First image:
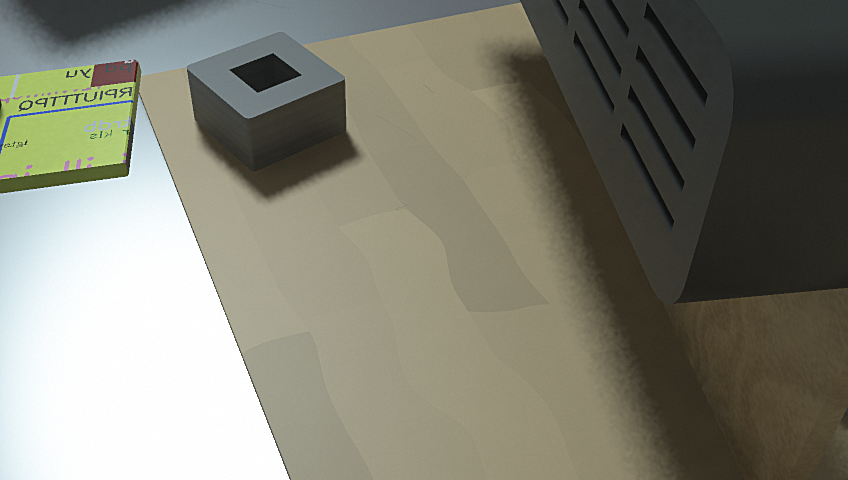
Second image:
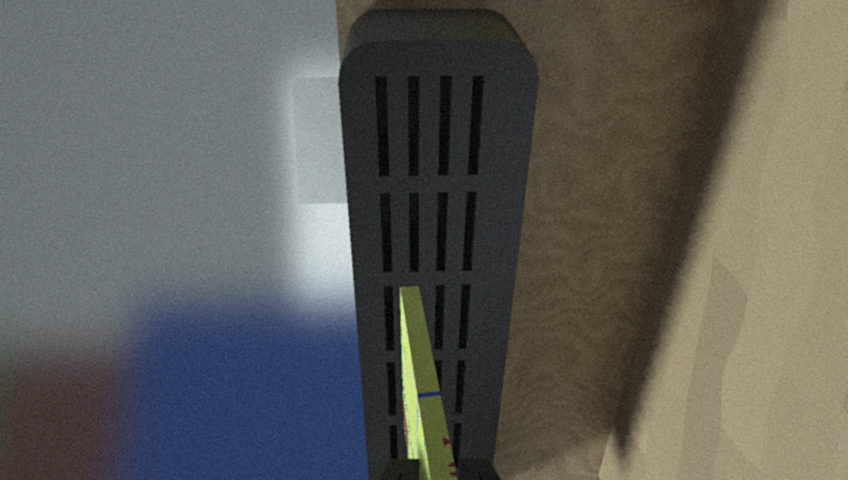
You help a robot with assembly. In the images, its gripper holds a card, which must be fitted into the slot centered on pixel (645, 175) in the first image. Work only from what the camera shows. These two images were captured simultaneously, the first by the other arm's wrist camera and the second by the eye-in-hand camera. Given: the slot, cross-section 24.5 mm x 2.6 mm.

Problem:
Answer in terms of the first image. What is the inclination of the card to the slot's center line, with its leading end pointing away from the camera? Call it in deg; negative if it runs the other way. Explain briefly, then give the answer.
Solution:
Leading end at (133, 113)
10 mm back along its center line: (56, 124)
If it were straight, that would be at (54, 118)
The difference has a component of 1.0 px away from the camera
At about 1.81 px/mm, that's 1.0 / 1.81 = 0.6 mm
Its back end leans asin(0.6 / 10) = 3° that way, so its leading end points toward the camera
Answer: -3
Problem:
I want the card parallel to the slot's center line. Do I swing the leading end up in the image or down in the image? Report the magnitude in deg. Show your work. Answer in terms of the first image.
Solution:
Leading end at (133, 113)
10 mm back along its center line: (56, 124)
If it were straight, that would be at (54, 118)
The difference has a component of 5.2 px down in the image
At about 7.76 px/mm, that's 5.2 / 7.76 = 0.7 mm
Its back end leans asin(0.7 / 10) = 4° that way, so its leading end points up in the image
Answer: down, 4 deg
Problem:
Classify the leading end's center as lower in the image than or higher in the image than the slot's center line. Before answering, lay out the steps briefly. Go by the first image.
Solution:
Leading end at (133, 113), slot at (645, 175)
Gap along the axis ≈ 73.3 mm
Pushed straight in, it lands at (667, 81)
Its miss has a component of 92.1 px up in the image
Scale that way ≈ 6.85 px/mm
Offset = 92.1 / 6.85 = 13.4 mm
Answer: higher
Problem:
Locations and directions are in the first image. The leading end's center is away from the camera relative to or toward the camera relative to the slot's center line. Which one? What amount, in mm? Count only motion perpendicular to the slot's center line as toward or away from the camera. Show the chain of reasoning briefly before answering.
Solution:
The first image: leading end at (133, 113), slot at (645, 175)
The second image: leading end at (410, 360), slot at (475, 127)
Let g be the gap along the axis, d the offset away from the first image's camera, and s the offset downward in the first image
s ≈ -13.5 mm
In the first image it looks 64.7 mm out along the axis: 0.94 g + 0.35 d + 0.02 s = 64.7
In the second image it looks 24.9 mm out along the axis: 0.41 g + 0.87 d - 0.29 s = 24.9
Solving: g = 72.9 mm, d = -10.3 mm
Answer: toward, 10.3 mm
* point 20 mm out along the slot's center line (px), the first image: (517, 184)
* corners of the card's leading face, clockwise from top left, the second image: (399, 286), (418, 284), (419, 422), (403, 423)
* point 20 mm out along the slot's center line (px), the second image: (487, 167)
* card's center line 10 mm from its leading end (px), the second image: (420, 425)
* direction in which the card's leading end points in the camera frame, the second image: [-0.13, -0.56, 0.82]
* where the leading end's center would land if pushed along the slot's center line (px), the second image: (401, 127)
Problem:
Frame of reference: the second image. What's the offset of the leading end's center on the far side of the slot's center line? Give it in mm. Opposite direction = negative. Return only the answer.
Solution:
-3.2
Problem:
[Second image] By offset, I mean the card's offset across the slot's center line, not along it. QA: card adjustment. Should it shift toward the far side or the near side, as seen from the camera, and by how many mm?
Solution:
Far side, 3.2 mm
